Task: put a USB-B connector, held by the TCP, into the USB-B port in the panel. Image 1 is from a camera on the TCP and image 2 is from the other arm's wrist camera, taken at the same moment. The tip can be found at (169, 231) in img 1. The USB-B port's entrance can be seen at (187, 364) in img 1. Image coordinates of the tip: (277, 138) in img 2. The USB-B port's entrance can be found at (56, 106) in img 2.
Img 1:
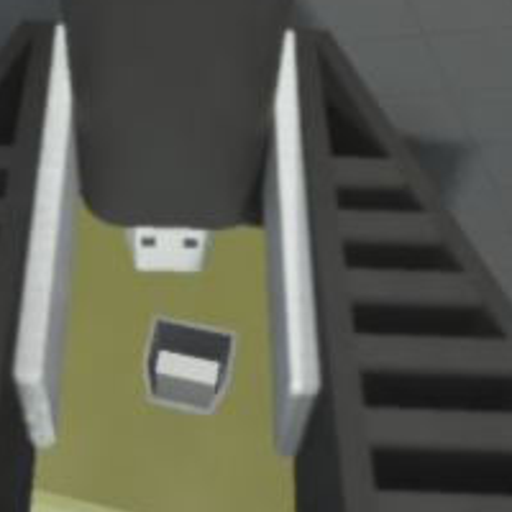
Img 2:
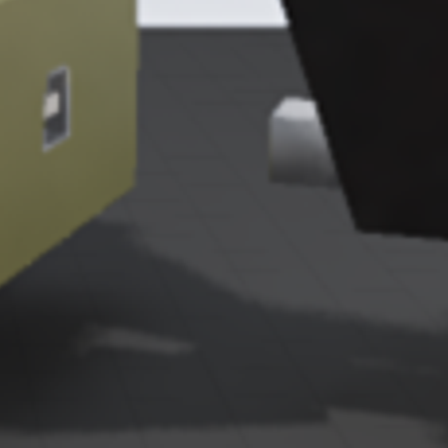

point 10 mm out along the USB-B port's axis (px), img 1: (184, 326)
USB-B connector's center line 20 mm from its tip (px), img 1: (172, 113)
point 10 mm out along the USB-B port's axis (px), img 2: (141, 112)
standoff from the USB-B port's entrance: 25.3 mm
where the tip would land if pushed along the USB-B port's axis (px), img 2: (60, 122)
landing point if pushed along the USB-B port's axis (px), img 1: (177, 341)

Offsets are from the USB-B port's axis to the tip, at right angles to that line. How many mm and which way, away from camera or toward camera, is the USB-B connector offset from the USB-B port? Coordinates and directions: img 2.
1.8 mm away from the camera.

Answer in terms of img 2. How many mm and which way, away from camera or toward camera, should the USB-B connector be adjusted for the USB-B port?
1.8 mm toward the camera.

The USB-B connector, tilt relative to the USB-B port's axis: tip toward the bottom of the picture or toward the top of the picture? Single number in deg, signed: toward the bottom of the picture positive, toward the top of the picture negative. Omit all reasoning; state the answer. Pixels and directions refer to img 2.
0

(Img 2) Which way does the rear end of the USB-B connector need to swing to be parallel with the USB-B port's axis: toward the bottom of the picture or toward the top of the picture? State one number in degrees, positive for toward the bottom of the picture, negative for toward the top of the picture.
0

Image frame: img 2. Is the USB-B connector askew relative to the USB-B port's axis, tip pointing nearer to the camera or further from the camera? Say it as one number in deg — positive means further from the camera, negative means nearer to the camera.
3

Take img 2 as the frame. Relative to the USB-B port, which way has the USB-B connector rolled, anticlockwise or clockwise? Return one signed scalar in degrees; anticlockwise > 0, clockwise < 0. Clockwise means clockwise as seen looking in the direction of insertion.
11

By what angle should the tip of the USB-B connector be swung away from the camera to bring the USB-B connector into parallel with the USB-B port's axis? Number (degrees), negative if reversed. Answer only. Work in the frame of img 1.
-1
